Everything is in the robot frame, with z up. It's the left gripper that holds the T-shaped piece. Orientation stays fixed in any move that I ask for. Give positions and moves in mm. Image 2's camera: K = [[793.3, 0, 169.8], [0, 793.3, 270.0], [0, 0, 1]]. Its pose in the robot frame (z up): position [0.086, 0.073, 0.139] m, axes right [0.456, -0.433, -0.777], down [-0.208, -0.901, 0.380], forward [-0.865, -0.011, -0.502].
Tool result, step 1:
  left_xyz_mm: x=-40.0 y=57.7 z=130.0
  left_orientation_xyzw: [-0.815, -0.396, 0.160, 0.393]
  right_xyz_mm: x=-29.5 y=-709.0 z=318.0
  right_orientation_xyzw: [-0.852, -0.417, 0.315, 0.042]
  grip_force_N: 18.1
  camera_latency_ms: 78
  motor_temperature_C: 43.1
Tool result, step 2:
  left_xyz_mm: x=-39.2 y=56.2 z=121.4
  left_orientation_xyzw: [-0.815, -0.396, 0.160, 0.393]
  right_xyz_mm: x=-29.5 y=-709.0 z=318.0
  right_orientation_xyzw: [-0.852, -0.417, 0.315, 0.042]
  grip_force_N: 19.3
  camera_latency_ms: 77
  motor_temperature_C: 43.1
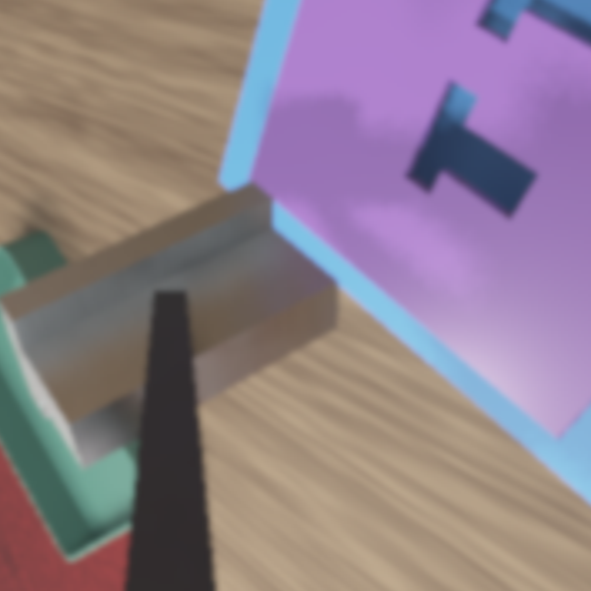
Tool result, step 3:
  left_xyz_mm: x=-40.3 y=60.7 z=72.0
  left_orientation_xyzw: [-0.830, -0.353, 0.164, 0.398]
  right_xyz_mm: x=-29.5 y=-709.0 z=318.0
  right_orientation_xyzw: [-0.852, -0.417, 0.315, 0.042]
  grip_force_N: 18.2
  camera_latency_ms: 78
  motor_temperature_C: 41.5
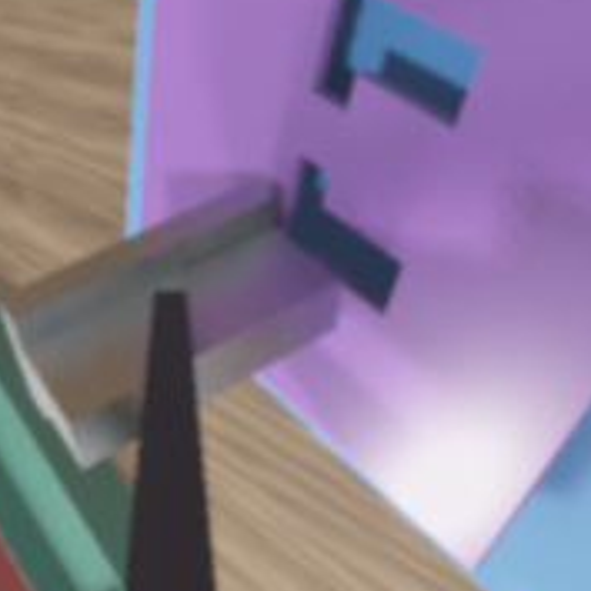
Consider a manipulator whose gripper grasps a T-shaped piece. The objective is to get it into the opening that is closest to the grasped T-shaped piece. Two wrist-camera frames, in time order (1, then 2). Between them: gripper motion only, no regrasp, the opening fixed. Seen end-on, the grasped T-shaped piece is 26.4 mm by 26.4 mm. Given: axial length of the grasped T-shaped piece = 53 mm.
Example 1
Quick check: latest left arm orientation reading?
[-0.830, -0.353, 0.164, 0.398]
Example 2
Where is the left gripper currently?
x=-40.3 y=60.7 z=72.0
